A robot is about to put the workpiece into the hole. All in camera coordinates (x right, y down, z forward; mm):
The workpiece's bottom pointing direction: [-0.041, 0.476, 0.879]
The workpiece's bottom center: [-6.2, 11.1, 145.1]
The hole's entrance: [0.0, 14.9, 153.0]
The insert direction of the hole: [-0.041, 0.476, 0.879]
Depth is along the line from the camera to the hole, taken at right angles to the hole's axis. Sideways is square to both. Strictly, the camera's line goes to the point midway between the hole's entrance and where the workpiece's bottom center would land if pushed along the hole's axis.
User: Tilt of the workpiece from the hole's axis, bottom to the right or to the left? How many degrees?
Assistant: 0°

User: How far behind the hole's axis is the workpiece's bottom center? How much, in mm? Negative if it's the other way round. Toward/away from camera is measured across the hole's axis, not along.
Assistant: -0.7

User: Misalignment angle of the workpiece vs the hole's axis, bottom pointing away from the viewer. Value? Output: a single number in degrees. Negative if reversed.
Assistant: 0

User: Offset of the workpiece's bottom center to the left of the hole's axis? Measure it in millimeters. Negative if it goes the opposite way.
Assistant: 6.5
